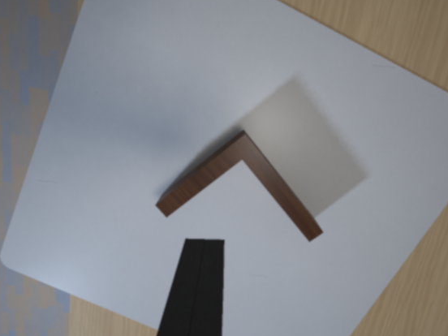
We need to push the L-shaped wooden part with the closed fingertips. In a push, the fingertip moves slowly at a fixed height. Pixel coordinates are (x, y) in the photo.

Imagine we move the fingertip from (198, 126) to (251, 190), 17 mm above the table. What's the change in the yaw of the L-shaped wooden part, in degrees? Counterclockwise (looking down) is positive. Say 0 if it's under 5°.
0
